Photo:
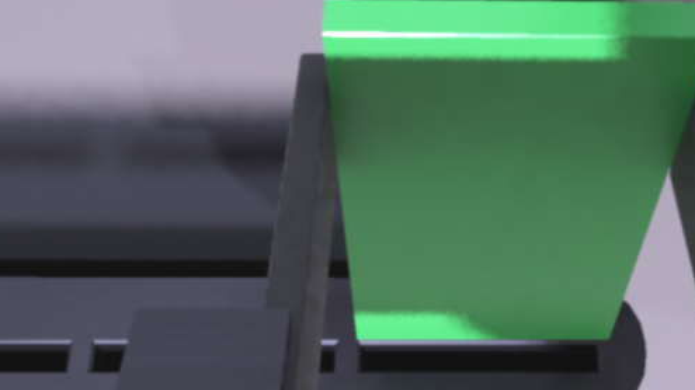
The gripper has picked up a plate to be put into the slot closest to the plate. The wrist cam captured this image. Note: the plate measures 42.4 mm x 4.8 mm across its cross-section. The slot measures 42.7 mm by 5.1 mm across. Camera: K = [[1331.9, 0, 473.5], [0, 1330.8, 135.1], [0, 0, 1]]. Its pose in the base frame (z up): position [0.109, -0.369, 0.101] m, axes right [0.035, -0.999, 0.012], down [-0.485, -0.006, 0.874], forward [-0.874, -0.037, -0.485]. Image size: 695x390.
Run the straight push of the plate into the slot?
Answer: Yes. It's lined up and straight, so guide it straight in.
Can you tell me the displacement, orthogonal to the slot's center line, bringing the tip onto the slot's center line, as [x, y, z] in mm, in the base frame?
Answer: [0.0, 0.0, 0.0]
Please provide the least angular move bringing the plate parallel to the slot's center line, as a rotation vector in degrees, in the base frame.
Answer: [0, 0, 0]
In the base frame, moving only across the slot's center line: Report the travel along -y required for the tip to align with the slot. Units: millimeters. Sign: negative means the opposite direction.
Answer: 0.0
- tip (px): [483, 326]
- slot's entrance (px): [479, 356]
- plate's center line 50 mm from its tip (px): [498, 194]
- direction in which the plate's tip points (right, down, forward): [-0.04, 0.49, 0.87]
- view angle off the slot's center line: 19.7°
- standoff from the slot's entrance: 15.1 mm
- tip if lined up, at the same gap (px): [483, 326]
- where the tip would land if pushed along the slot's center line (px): [479, 356]
